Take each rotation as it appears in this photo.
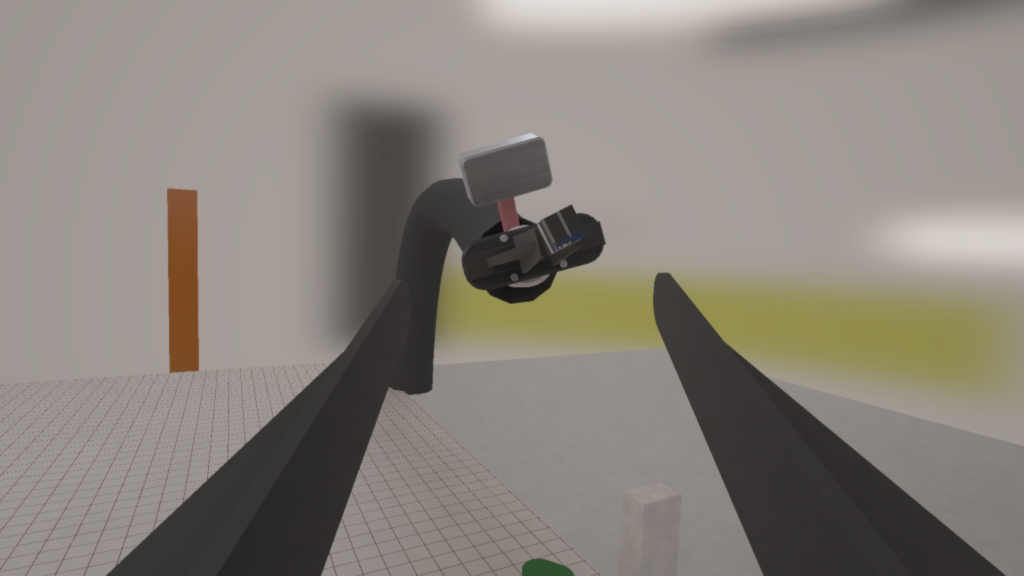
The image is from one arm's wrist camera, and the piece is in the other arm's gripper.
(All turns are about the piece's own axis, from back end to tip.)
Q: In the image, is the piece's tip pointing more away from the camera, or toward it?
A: Toward
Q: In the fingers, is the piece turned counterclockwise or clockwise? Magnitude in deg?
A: 12 degrees counterclockwise
